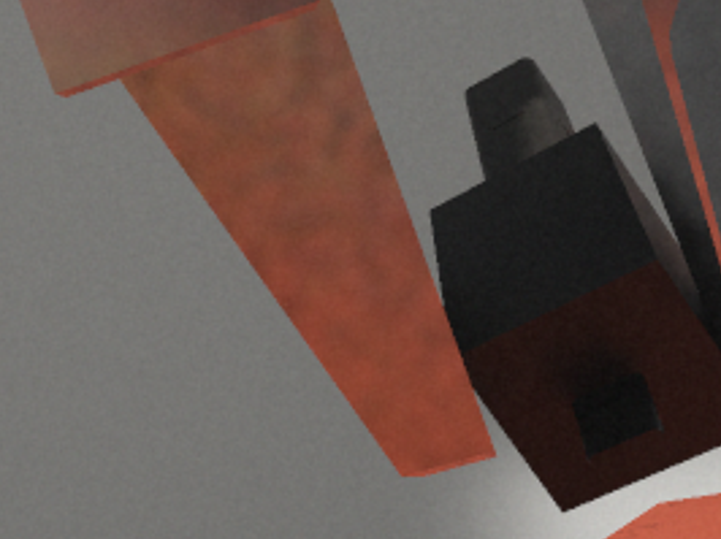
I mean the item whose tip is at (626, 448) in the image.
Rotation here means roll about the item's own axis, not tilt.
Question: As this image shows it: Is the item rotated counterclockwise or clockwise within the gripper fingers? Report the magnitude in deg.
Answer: Counterclockwise, 14 degrees

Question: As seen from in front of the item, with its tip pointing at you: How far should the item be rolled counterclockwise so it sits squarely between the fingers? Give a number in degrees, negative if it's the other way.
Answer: -14

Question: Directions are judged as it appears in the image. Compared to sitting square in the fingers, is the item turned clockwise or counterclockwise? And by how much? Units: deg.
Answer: Counterclockwise, 14 degrees

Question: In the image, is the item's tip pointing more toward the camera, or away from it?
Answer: Toward

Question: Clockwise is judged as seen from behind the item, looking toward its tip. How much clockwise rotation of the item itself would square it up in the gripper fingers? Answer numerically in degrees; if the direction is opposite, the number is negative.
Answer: -14
